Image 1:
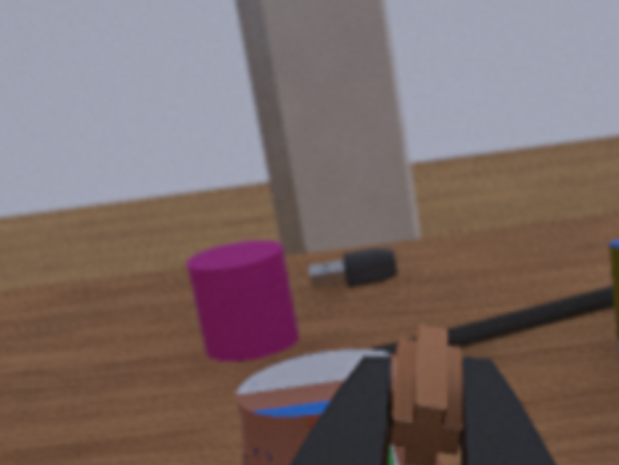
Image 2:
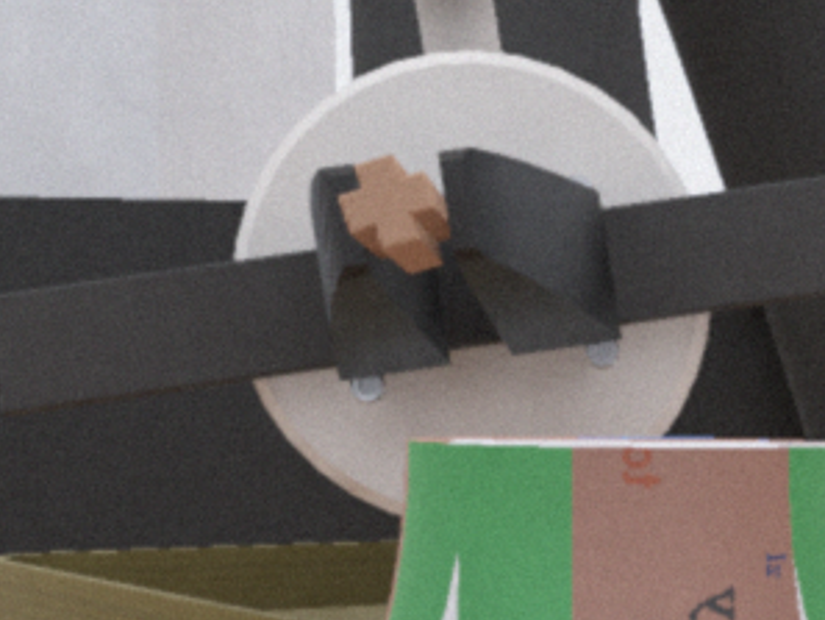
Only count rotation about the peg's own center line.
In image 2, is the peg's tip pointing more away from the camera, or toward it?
toward
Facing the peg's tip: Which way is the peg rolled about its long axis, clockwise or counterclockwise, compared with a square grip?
counterclockwise
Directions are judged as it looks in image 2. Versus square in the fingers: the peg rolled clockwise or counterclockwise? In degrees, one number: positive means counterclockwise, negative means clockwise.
9
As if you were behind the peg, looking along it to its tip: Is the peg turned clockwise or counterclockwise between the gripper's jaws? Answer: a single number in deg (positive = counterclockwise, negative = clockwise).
-9
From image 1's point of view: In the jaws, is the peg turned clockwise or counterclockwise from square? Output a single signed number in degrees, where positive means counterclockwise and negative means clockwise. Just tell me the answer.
-9
